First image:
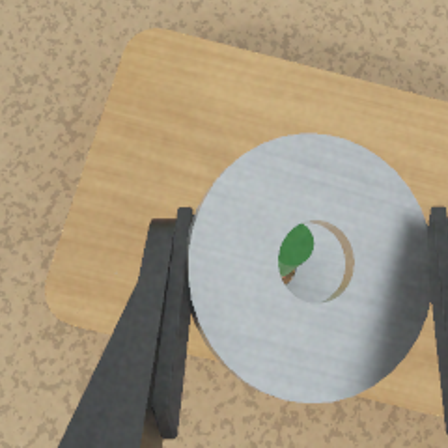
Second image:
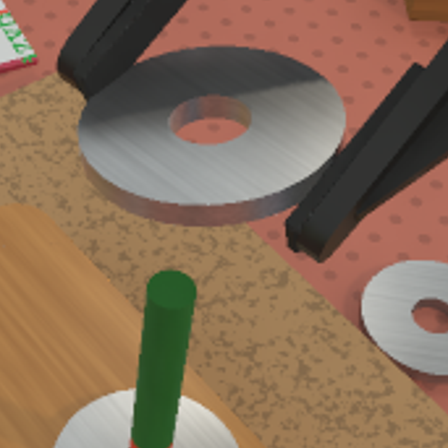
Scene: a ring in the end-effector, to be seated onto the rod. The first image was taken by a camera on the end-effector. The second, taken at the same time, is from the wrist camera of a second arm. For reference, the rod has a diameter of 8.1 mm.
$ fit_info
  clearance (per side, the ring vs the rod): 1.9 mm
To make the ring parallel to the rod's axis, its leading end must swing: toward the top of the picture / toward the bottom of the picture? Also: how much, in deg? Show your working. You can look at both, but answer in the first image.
Leading end at (308, 263)
10 mm back along its center line: (329, 258)
If it were straight, that would be at (315, 258)
The difference has a component of 0.1 px toward the bottom of the picture
At about 7.38 px/mm, that's 0.1 / 7.38 = 0.0 mm
Its back end leans asin(0.0 / 10) = 0° that way
Final answer: 0°

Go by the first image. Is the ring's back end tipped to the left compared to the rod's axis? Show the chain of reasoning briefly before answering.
Leading end at (308, 263)
10 mm back along its center line: (329, 258)
If it were straight, that would be at (315, 258)
The difference has a component of 13.6 px to the right
At about 7.03 px/mm, that's 13.6 / 7.03 = 1.9 mm
Its back end leans asin(1.9 / 10) = 11° that way, so its leading end points to the left
Final answer: no

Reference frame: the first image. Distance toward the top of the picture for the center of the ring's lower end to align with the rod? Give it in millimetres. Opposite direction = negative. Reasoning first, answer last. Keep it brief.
Leading end at (308, 263), rod at (292, 243)
Gap along the axis ≈ 28.9 mm
Pushed straight on, it lands at (292, 274)
Its miss has a component of 30.9 px toward the bottom of the picture
Scale that way ≈ 5.64 px/mm
Offset = 30.9 / 5.64 = 5.5 mm
Final answer: 5.5

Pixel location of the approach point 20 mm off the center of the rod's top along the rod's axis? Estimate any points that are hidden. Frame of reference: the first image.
(302, 232)

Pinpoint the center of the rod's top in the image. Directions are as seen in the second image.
(171, 289)

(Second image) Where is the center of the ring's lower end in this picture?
(211, 142)

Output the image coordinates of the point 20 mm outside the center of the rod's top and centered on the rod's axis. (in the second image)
(183, 204)

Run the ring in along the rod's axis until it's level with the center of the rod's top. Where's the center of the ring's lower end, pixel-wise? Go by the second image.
(192, 269)

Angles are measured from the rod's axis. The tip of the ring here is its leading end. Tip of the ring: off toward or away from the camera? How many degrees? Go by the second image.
Toward, 6°

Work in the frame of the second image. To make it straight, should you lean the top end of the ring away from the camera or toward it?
toward
